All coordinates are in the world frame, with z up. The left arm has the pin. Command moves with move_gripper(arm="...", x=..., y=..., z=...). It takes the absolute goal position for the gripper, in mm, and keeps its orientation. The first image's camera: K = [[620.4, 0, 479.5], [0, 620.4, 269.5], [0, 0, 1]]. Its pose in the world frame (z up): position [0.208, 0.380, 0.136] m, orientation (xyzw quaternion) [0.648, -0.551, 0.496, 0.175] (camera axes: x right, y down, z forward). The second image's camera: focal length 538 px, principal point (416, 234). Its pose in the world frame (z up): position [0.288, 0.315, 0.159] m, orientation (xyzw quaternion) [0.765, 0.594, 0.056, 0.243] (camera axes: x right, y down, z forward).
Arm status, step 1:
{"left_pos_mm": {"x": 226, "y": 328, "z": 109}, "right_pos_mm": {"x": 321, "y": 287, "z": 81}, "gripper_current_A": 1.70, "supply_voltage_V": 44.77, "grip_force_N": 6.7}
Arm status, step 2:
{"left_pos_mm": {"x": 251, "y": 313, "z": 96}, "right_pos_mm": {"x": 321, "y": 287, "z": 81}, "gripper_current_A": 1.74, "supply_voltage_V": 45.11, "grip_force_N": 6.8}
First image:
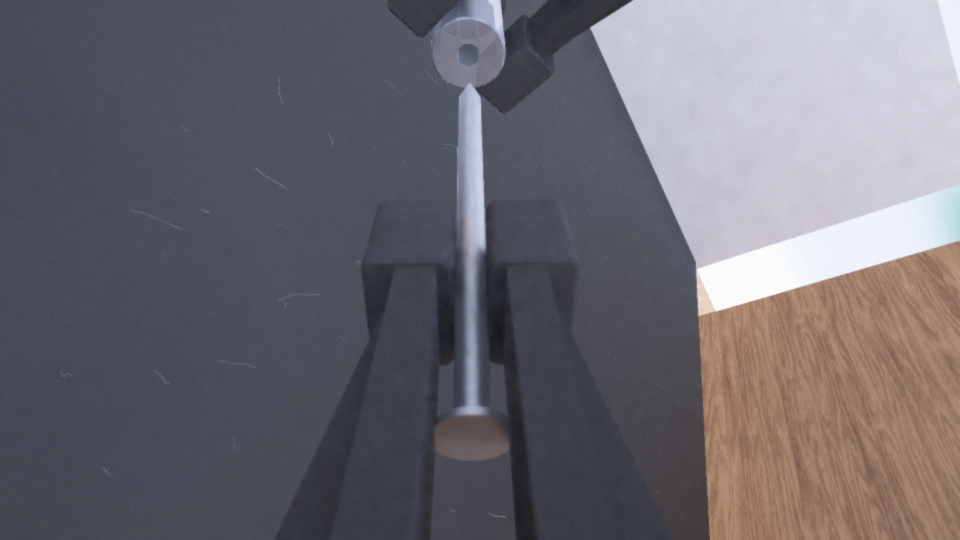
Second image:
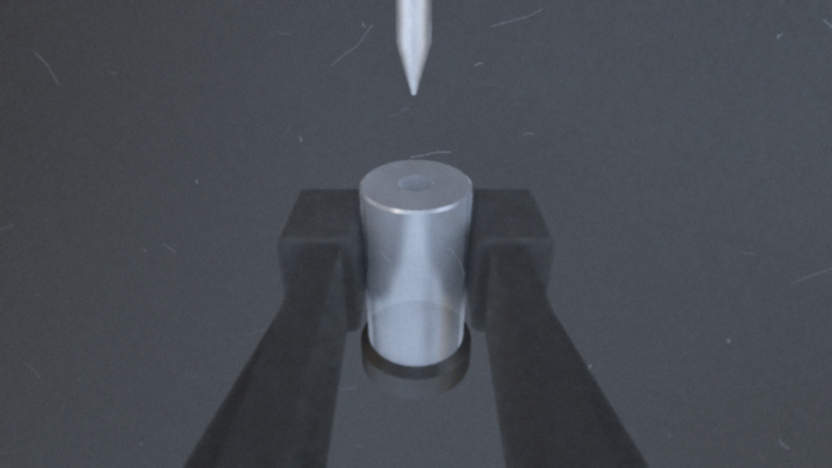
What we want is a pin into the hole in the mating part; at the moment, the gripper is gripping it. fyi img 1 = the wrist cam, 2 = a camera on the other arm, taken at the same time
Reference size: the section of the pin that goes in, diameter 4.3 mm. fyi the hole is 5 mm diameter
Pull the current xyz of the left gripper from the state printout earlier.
{"x": 251, "y": 313, "z": 96}
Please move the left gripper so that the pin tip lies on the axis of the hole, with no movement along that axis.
move_gripper(arm="left", x=251, y=313, z=96)
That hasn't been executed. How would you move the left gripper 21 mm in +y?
move_gripper(arm="left", x=251, y=334, z=96)
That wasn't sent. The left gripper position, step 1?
{"x": 226, "y": 328, "z": 109}
